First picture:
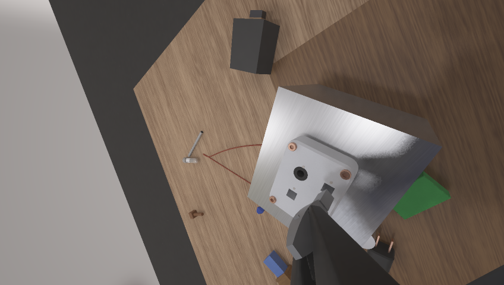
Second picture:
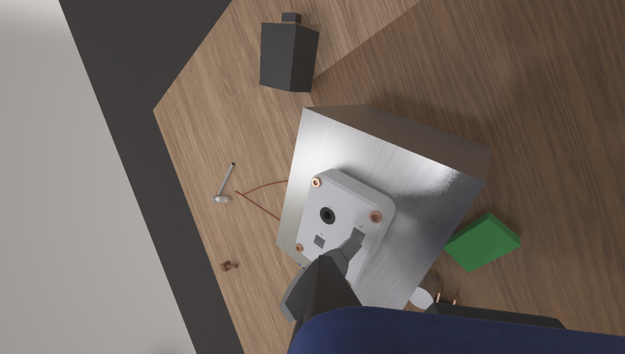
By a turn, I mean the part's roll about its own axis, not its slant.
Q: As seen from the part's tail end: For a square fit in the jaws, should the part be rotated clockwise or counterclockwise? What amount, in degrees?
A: Counterclockwise, 22°

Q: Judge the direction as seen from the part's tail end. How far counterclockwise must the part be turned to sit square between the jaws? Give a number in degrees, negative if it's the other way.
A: 22

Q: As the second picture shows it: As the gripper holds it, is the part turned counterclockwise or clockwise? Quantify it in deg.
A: Clockwise, 22°
